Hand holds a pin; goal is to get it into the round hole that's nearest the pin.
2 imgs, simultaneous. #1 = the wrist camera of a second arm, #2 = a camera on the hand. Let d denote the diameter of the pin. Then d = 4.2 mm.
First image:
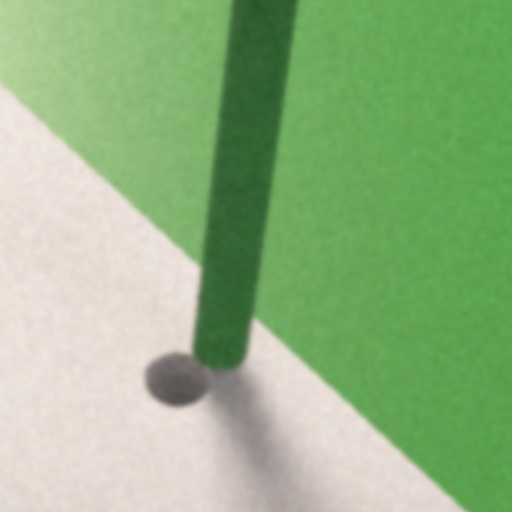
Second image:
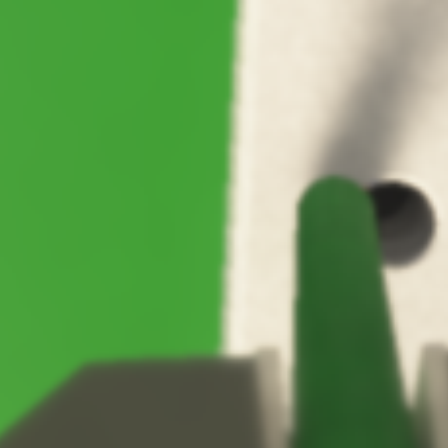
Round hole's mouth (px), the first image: (178, 380)
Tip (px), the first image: (219, 349)
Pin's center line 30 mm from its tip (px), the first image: (261, 27)
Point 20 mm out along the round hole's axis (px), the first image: (188, 184)
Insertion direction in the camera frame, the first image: [-0.06, 0.74, 0.67]
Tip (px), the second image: (334, 213)
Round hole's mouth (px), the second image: (394, 222)
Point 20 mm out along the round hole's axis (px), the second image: (436, 299)
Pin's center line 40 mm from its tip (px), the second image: (349, 404)
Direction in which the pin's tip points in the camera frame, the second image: [0.11, -0.05, 0.99]
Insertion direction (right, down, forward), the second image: [0.05, -0.05, 1.00]
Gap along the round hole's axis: 1 mm
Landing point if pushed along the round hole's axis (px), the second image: (332, 209)
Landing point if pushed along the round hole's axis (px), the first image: (219, 362)

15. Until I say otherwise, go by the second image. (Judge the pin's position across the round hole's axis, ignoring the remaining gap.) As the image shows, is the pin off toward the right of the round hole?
No

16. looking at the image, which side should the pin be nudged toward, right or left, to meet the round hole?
right

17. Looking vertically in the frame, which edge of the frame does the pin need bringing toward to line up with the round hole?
The bottom edge

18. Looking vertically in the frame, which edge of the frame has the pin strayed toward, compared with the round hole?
The top edge

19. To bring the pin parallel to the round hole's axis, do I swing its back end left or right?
Right

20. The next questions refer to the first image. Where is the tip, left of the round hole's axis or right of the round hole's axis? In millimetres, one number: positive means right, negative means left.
3

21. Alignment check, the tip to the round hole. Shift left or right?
Left
